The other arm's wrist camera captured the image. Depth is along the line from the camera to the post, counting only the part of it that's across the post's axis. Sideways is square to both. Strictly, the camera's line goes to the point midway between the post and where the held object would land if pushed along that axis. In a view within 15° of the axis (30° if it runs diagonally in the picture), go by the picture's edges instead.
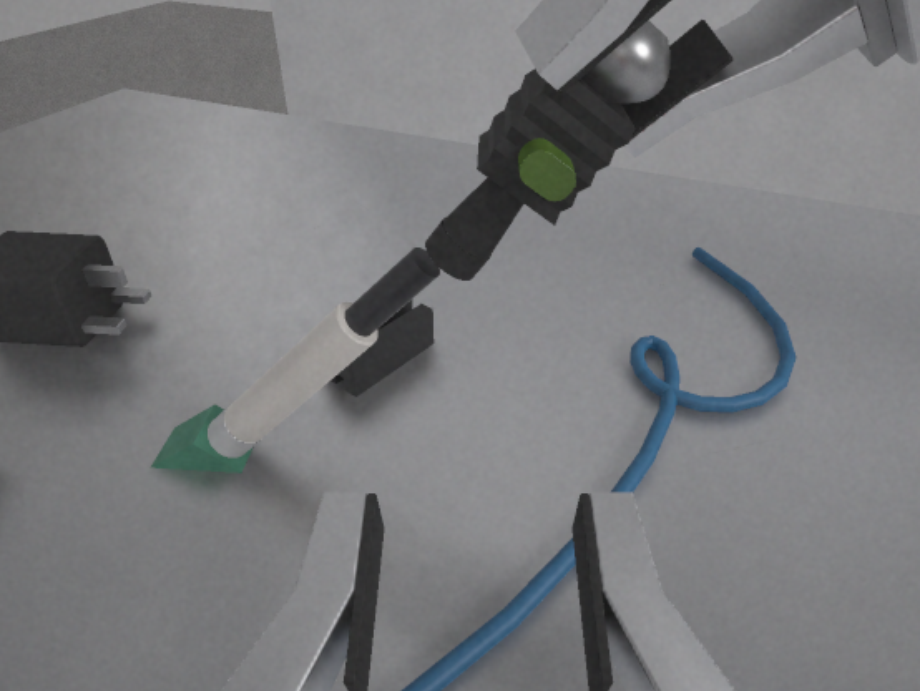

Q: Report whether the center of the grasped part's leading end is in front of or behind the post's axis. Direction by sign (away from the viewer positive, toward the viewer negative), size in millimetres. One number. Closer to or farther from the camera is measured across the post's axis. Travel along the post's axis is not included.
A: +1
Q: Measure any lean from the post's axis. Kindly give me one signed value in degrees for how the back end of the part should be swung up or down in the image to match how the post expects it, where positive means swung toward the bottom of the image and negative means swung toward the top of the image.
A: +9°
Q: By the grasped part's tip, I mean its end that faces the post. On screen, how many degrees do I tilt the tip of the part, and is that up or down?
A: 9°, up
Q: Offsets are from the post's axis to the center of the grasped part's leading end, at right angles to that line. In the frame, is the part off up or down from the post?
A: down
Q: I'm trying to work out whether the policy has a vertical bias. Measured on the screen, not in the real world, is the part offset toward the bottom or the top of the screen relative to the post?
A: Bottom
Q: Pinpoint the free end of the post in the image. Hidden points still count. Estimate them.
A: x=426, y=262
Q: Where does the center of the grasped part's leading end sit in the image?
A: x=449, y=259
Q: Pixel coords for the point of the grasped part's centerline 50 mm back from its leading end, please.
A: x=571, y=110
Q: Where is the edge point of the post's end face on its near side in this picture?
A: x=419, y=267
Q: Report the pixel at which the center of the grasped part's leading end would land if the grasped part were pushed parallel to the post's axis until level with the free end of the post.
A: x=436, y=270
